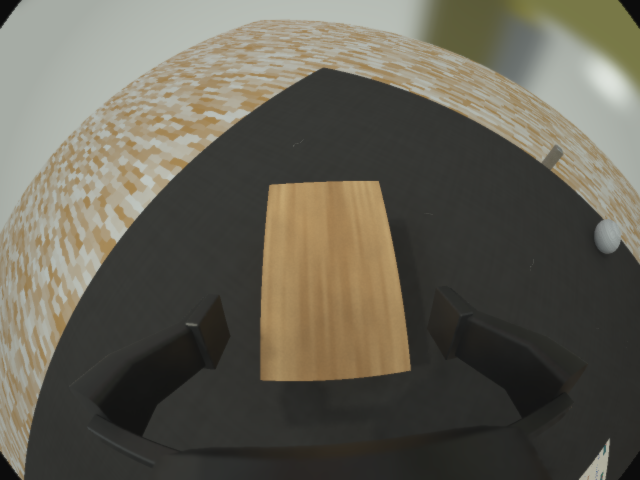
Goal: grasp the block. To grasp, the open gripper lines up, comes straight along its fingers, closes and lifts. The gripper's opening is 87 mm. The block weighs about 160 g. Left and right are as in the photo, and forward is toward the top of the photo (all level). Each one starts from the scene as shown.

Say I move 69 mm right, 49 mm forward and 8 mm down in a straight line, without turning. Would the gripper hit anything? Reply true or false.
true

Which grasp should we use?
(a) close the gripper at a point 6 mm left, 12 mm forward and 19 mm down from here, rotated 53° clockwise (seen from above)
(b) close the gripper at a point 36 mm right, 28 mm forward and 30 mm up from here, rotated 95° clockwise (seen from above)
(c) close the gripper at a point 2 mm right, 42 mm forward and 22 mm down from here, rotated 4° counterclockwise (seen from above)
(c)

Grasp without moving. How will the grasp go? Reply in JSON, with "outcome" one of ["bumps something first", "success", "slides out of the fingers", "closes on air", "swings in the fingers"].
{"outcome": "success"}

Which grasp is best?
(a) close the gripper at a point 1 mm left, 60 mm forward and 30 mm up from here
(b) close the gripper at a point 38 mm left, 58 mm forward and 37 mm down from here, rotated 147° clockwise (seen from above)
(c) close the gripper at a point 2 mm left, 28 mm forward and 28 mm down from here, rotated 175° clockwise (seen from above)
(c)

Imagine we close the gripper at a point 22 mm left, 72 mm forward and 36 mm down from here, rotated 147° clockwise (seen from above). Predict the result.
It slips out as the fingers close.

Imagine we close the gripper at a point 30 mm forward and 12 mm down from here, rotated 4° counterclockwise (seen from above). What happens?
It's held firmly, and lifts cleanly.

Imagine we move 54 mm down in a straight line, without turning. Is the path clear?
No

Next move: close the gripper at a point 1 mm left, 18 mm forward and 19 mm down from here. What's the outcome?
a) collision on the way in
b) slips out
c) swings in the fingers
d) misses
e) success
e

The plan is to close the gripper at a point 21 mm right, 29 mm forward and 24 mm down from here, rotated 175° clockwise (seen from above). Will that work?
No.

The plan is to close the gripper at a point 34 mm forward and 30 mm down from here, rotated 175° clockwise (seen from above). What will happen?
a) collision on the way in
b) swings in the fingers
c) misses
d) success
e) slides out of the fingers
d

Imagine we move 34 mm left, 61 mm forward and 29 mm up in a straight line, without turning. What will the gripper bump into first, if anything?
Nothing

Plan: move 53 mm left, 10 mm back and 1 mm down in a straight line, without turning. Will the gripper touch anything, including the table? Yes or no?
Yes
